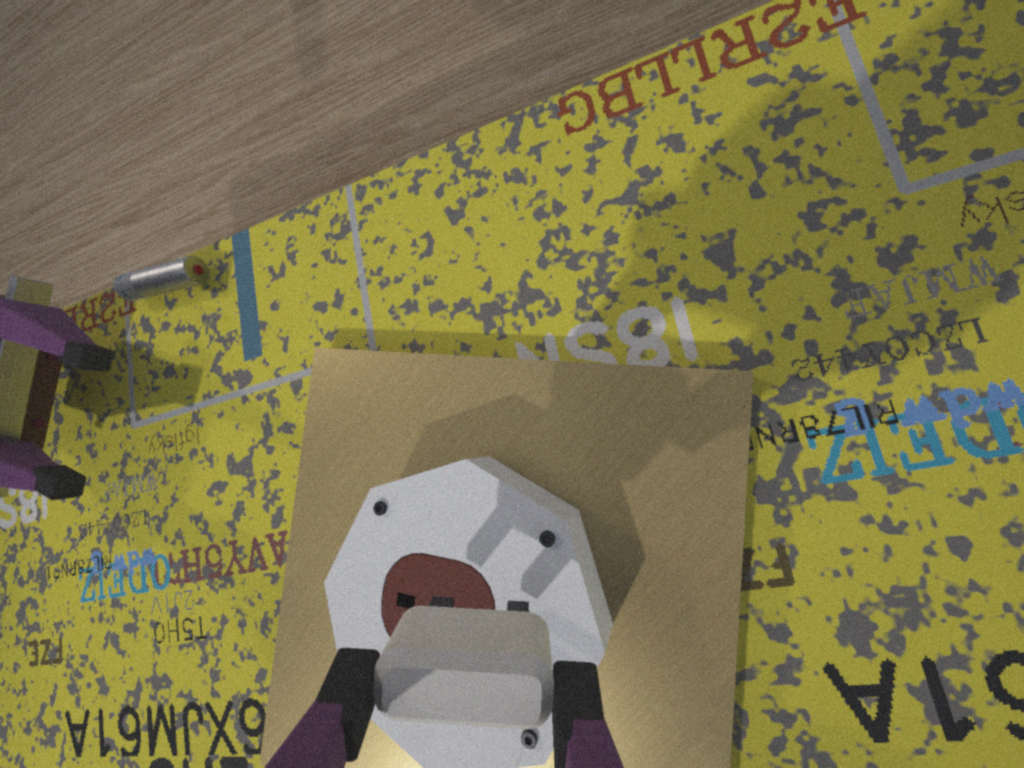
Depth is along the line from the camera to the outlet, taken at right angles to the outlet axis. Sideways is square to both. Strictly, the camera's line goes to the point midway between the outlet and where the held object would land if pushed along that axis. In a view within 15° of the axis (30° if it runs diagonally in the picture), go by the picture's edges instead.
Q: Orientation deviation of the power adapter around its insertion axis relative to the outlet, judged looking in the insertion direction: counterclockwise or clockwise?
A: counterclockwise
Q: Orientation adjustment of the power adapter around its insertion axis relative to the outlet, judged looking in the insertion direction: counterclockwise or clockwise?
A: clockwise
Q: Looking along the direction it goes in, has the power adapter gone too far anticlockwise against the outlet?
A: Yes
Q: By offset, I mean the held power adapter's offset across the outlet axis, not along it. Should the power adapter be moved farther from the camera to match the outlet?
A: Yes
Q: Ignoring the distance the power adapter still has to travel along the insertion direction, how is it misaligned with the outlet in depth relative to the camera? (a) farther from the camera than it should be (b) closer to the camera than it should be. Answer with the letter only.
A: b
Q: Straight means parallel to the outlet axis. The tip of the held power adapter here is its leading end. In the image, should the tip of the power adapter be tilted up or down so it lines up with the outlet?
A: down
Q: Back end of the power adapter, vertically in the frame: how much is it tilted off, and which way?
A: 14.4°, down
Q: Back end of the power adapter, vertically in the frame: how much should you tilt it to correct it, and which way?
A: 14.4°, up
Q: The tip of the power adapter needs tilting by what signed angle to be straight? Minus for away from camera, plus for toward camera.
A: +9.7°
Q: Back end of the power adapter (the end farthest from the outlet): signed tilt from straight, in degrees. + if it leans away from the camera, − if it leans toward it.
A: -9.7°
